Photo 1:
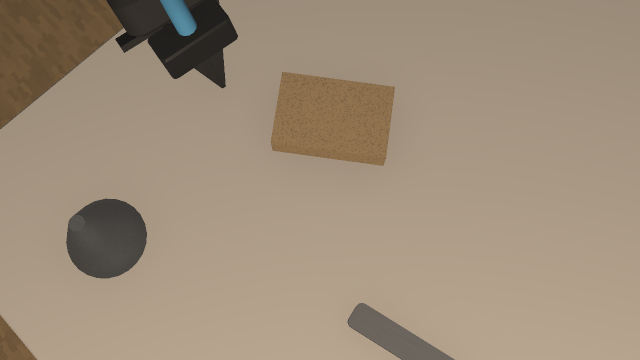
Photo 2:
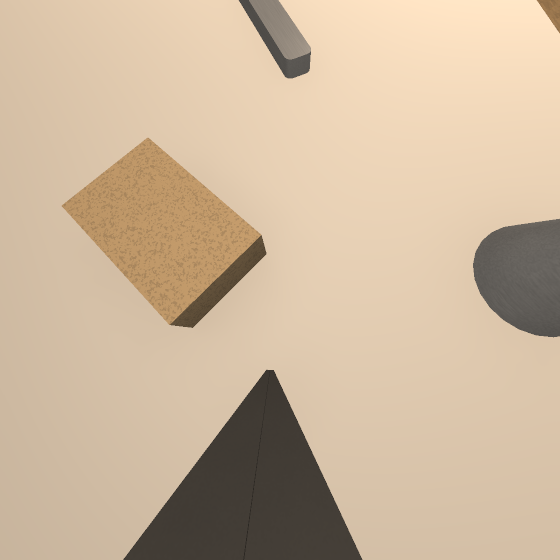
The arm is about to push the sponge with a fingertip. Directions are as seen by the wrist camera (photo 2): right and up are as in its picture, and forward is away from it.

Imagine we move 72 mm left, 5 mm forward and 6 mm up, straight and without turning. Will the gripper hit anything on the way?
No
